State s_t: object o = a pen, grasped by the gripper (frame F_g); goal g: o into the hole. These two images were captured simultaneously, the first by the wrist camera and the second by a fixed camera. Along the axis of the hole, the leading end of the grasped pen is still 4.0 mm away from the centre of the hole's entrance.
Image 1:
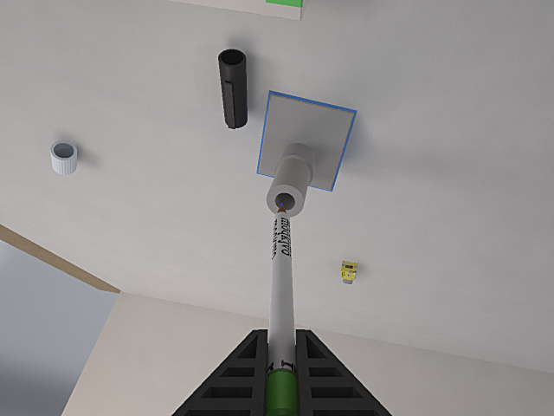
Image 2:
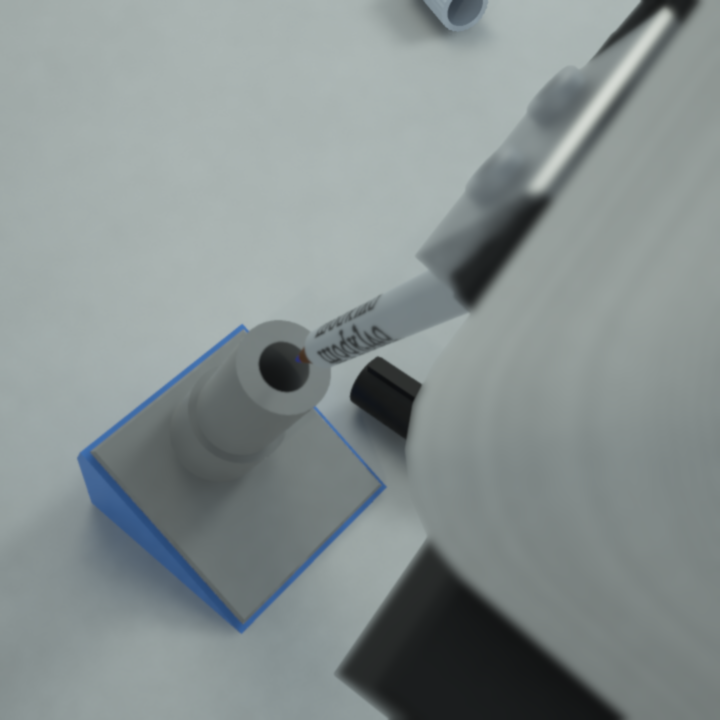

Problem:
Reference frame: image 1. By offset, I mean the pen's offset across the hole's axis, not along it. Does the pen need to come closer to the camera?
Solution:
No.

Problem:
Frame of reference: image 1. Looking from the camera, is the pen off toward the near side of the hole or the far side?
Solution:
Near side

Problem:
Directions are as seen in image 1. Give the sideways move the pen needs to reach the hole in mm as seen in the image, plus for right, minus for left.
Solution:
+1.4 mm

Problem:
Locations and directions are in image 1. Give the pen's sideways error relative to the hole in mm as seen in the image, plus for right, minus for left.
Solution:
-1.4 mm

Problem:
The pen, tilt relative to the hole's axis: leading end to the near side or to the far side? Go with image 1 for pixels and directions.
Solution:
far side

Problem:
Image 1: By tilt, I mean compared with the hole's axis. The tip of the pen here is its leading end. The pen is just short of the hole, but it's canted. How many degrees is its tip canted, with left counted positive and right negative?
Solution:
+7.8°

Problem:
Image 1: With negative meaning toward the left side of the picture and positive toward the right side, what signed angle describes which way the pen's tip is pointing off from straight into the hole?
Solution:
-7.8°
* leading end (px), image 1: (281, 203)
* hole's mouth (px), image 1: (285, 201)
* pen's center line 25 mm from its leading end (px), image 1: (281, 227)
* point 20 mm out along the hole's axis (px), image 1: (278, 222)
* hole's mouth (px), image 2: (284, 366)
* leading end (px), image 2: (297, 359)
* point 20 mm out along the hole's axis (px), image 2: (317, 333)
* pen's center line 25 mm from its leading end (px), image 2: (338, 340)
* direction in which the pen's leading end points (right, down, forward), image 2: [-0.36, 0.14, 0.92]
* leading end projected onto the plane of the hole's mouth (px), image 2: (291, 366)
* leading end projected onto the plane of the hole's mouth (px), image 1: (283, 199)
